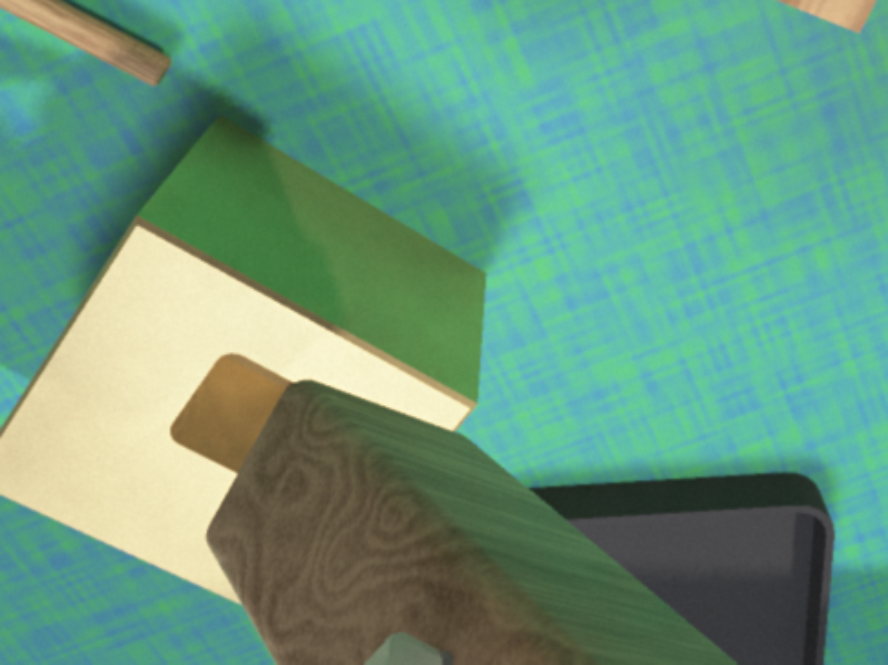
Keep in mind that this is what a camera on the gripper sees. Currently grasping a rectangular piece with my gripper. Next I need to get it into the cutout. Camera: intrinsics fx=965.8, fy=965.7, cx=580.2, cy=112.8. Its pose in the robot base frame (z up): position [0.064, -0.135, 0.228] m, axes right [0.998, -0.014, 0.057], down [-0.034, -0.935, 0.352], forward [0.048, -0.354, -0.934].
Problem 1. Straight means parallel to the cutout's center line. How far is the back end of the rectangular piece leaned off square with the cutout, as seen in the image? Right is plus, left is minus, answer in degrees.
29°
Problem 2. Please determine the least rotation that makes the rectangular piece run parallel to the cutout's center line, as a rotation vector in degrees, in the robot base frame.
[7, -34, 0]
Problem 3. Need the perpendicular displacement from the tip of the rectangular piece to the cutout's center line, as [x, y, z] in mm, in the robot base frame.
[-27.7, -32.0, 0.0]
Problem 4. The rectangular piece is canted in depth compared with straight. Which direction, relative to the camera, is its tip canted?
Away from the camera
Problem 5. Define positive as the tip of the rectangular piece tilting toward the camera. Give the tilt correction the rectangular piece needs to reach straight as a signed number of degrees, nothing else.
20
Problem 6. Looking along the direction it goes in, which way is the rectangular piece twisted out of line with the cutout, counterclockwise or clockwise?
It's twisted 2° clockwise out of line.
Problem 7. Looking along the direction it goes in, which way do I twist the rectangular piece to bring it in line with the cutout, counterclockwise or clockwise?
Twist it 2° counterclockwise.
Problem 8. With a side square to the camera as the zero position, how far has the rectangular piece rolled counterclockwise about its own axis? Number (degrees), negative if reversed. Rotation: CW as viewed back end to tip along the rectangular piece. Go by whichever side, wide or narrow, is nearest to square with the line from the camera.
+24
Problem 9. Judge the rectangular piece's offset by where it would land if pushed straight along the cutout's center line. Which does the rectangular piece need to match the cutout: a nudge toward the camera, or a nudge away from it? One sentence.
It needs a nudge away from the camera.
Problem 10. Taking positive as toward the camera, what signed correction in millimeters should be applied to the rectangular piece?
-40 mm
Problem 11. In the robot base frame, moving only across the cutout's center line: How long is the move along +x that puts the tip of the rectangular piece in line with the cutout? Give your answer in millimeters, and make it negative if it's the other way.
-28
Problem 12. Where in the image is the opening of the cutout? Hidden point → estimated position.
(272, 432)
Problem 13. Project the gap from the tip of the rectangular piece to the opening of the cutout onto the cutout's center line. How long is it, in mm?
54 mm
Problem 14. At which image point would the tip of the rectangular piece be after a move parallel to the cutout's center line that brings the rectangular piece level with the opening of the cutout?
(391, 296)
